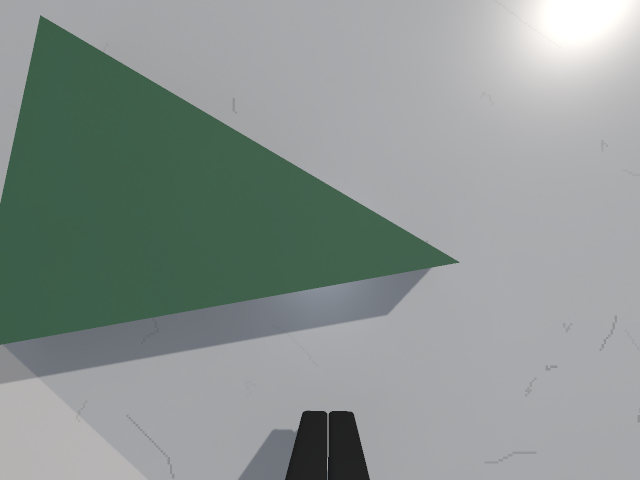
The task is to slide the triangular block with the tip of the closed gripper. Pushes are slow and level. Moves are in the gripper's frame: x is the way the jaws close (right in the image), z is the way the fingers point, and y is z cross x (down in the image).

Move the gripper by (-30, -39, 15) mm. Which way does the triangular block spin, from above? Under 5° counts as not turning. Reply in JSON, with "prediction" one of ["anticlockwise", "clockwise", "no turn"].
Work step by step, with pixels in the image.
The push goes from (327, 446) to (182, 236).
In the image, it goes mostly up.
The center of mass is at (171, 212).
The push's line passes through the center of mass.
Pushing up, through the center of mass, slides it with almost no turn.
Answer: {"prediction": "no turn"}
